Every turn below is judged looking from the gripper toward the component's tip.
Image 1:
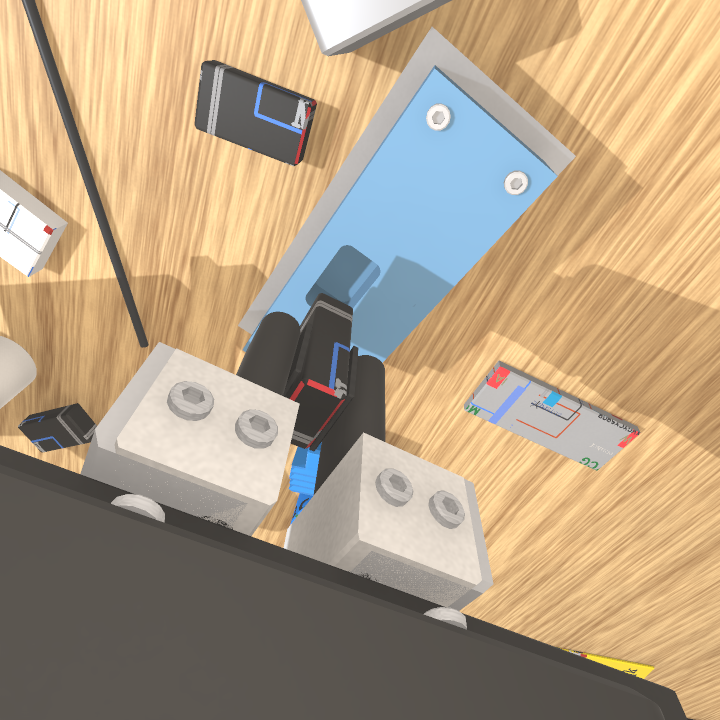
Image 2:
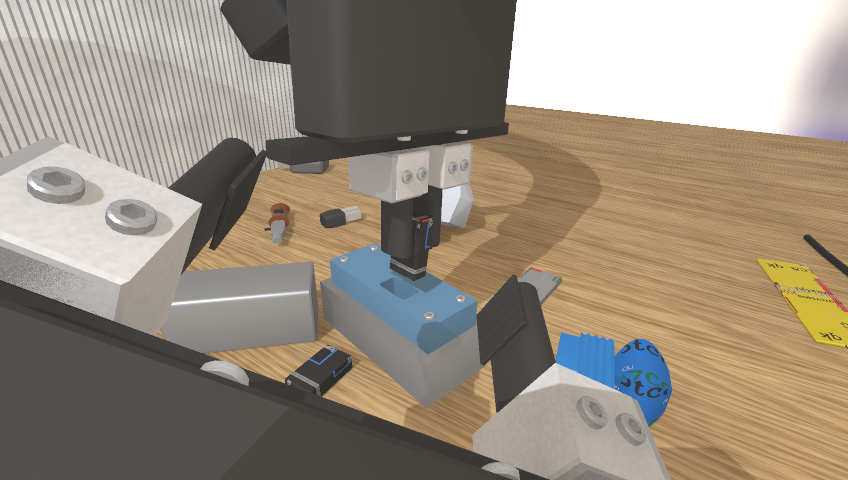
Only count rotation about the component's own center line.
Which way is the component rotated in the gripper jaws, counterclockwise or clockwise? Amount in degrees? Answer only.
0.1 degrees counterclockwise

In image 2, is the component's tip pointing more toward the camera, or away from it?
away
